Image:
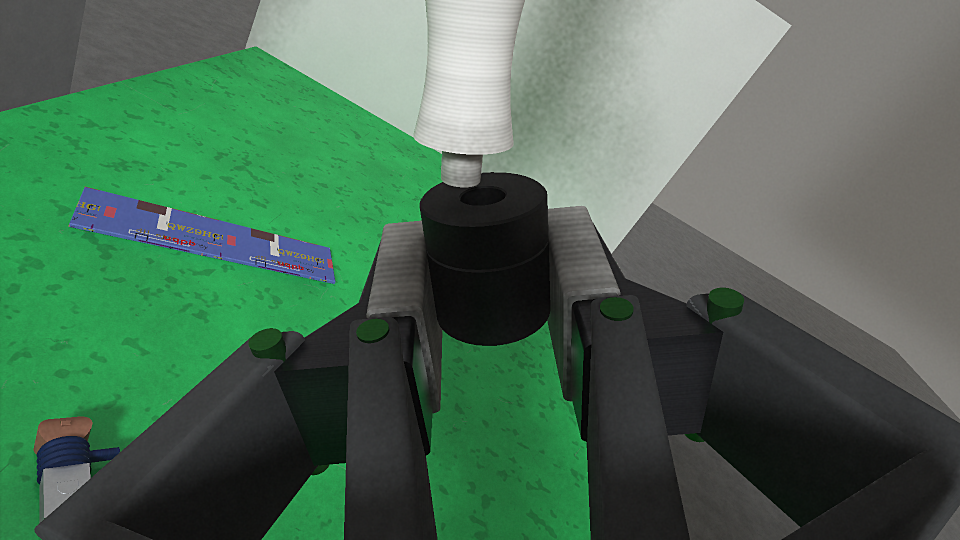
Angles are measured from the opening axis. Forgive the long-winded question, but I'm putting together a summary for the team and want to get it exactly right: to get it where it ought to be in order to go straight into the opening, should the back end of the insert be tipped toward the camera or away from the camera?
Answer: Toward

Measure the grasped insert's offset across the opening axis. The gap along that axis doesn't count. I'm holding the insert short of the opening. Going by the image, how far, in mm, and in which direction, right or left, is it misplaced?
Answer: 3.5 mm, left

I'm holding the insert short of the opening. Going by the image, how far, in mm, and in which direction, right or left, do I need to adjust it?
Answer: 3.5 mm, right

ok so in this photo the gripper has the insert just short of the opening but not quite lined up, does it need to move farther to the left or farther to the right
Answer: farther to the right

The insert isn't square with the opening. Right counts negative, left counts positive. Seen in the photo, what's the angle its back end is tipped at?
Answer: -10°

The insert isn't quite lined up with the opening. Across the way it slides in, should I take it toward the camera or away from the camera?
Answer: toward

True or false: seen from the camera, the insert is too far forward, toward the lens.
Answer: False
